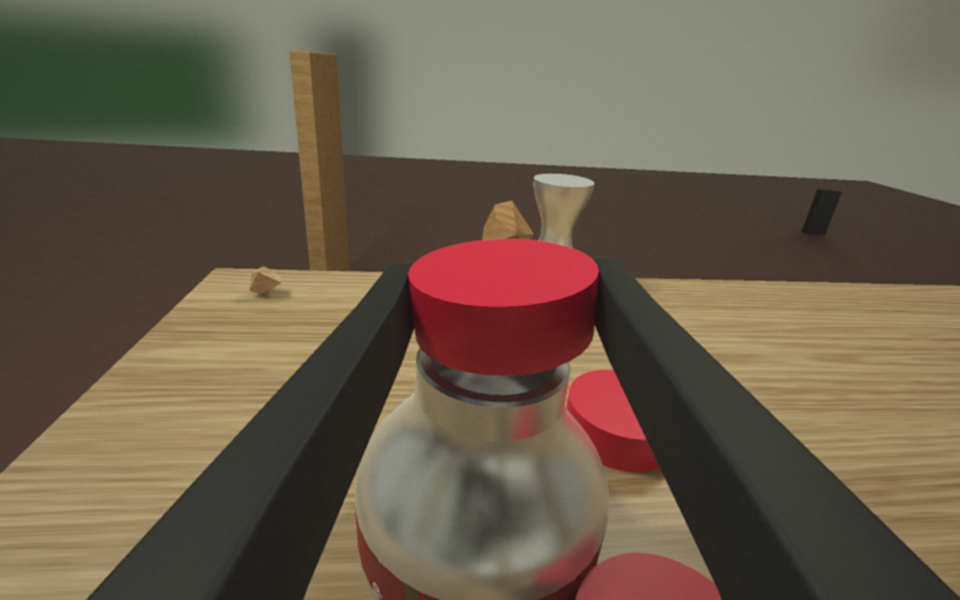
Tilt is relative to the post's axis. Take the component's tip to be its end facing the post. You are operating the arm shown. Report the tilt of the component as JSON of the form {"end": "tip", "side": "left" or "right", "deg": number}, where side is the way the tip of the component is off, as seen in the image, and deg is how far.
{"end": "tip", "side": "right", "deg": 6.0}
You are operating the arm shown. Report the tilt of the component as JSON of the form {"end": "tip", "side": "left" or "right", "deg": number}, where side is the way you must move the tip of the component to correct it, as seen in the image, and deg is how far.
{"end": "tip", "side": "left", "deg": 6.0}
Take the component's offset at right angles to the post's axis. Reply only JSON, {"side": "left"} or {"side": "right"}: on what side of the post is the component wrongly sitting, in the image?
{"side": "right"}
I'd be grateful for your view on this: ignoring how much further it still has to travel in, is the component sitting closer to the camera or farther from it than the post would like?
closer
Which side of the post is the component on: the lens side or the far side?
the lens side
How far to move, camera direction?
1 mm away from the camera.
